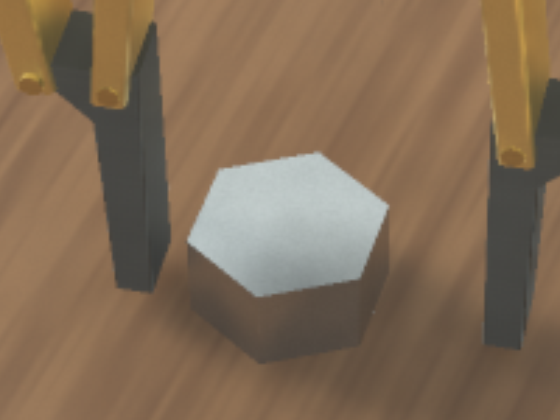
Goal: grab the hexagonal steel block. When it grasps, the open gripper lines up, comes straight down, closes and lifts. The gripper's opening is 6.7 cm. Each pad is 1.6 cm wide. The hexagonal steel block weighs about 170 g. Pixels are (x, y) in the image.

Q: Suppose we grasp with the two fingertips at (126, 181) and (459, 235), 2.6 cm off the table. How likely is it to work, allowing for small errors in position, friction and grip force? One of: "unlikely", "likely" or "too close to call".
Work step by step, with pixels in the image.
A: Way in: clear.
Between the pads: nothing. They close 0.7 cm short of it.
Answer: unlikely
